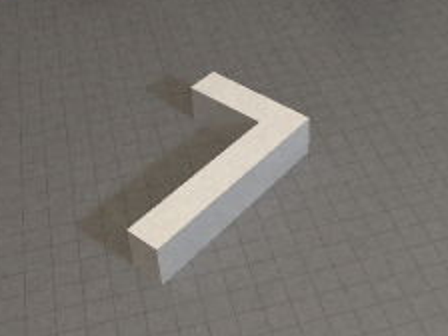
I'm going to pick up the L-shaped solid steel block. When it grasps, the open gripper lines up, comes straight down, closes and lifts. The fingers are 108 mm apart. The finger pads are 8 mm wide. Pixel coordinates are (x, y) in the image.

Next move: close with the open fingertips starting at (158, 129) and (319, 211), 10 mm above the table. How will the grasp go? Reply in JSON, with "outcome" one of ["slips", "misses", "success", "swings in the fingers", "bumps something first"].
{"outcome": "success"}
